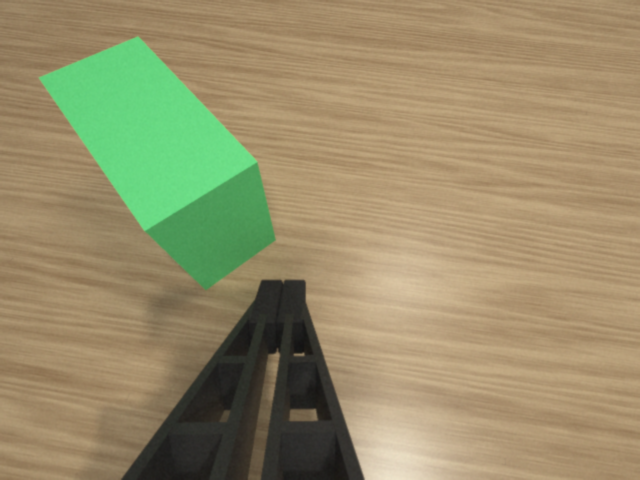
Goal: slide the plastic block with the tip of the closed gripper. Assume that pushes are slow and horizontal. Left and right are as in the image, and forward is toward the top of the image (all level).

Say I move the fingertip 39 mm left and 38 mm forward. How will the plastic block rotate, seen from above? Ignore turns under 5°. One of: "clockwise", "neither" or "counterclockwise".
neither

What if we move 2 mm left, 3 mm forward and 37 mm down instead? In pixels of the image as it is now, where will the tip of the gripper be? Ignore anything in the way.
(286, 310)

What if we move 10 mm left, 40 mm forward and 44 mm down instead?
(274, 243)
